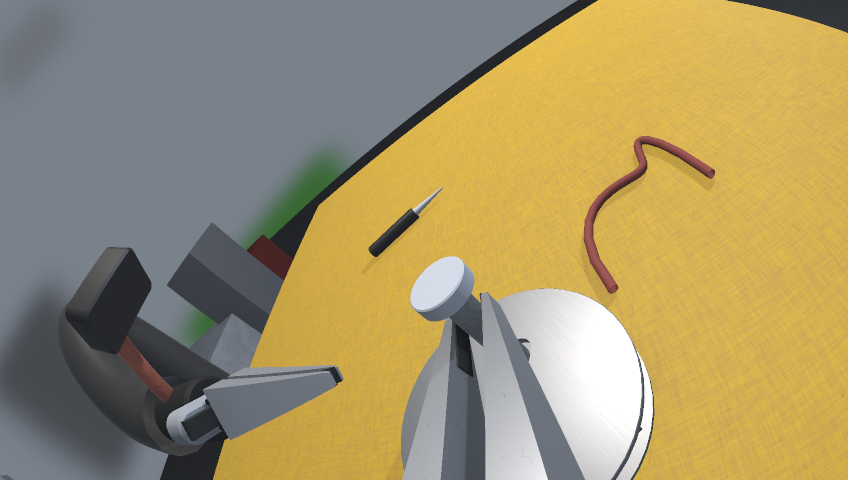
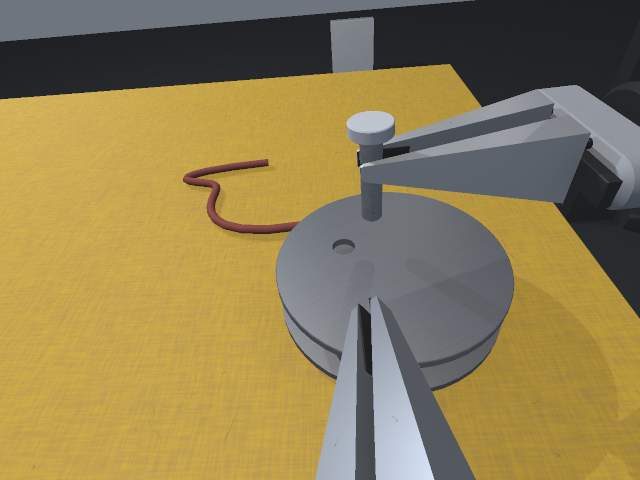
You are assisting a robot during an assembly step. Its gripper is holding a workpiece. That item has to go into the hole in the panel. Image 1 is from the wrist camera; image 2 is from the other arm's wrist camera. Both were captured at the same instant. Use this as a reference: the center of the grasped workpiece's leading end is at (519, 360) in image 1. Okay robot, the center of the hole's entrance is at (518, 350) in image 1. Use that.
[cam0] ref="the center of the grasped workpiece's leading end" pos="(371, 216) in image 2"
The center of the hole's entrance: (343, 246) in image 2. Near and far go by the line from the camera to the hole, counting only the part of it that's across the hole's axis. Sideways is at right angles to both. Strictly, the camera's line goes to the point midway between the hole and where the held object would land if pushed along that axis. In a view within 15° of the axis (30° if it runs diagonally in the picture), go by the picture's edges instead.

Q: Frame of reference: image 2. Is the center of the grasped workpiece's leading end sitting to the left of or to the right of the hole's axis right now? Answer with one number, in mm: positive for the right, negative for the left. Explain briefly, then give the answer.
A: Tip at (371, 216), hole at (343, 246)
Gap along the axis ≈ 15.5 mm
Pushed straight in, it lands at (371, 237)
Its miss has a component of 27.8 px to the right
Scale that way ≈ 1.76 px/mm
Offset = 27.8 / 1.76 = 15.8 mm
Answer: 15.8
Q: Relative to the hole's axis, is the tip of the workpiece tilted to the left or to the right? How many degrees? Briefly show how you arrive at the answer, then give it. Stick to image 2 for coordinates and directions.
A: Tip at (371, 216)
50 mm back along its center line: (370, 133)
If it were straight, that would be at (373, 132)
The difference has a component of 2.6 px to the left
At about 2.19 px/mm, that's 2.6 / 2.19 = 1.2 mm
Its tail end leans asin(1.2 / 50) = 1° that way, so its tip points to the right
Answer: 1° right
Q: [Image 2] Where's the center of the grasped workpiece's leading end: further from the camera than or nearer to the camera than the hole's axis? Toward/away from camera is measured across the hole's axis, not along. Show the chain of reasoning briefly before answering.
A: Image 2: tip at (371, 216), hole at (343, 246)
Image 1: tip at (519, 360), hole at (518, 350)
Let g be the gap along the axis, d the offset away from image 2's camera, and s the offset to the right in image 2
s ≈ 15.8 mm
In image 2 it looks 15.6 mm out along the axis: 0.72 g + 0.69 d - 0.03 s = 15.6
In image 1 it looks -3.1 mm out along the axis: 0.64 g - 0.42 d - 0.64 s = -3.1
Solving: g = 15.6 mm, d = 7.0 mm
Answer: Further
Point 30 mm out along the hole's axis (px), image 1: (485, 319)
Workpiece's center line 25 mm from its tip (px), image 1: (487, 330)
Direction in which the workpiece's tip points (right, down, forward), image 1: [0.64, 0.64, 0.44]
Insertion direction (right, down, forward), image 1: [0.64, 0.62, 0.45]
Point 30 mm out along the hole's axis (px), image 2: (341, 204)
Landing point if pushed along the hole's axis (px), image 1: (535, 374)
